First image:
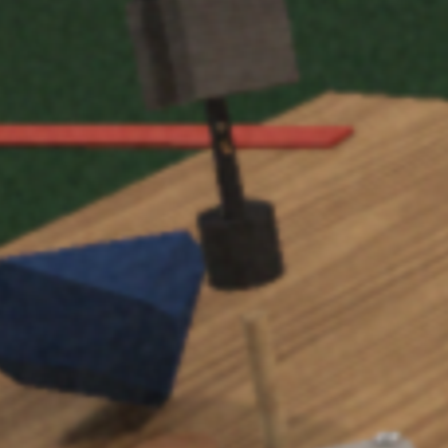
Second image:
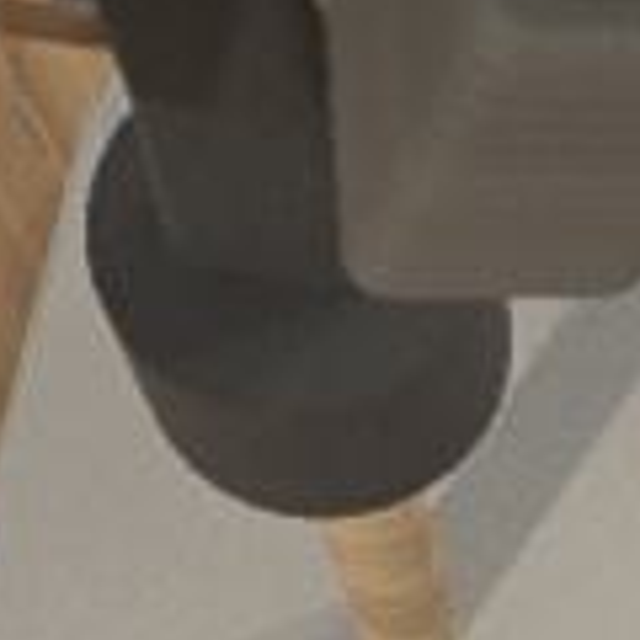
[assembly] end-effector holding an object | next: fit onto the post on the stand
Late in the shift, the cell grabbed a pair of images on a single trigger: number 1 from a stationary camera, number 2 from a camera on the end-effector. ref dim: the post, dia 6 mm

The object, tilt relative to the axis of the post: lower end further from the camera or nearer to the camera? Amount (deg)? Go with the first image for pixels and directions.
0°

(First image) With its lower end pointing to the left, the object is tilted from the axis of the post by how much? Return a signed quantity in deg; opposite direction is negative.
0

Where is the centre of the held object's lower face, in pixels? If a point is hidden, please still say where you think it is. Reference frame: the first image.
[246, 278]

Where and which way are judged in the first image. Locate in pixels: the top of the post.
[253, 315]

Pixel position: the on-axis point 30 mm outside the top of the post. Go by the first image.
[230, 189]

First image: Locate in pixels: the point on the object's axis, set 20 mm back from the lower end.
[231, 193]

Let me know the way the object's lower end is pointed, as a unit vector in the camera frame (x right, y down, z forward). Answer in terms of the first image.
[0.16, 0.95, 0.26]

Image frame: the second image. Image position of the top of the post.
[341, 403]

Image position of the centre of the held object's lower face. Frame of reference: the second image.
[323, 341]

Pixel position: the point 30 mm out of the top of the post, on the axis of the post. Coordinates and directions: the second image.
[268, 173]

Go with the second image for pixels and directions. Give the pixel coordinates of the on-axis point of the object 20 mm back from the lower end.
[273, 181]

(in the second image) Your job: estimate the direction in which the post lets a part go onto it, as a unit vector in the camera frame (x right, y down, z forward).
[0.25, 0.44, 0.86]

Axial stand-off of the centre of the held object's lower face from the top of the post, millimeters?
9.0 mm

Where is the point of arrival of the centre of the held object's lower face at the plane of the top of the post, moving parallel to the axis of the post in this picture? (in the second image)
[342, 402]

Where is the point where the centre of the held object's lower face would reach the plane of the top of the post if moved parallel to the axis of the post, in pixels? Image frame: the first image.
[253, 315]
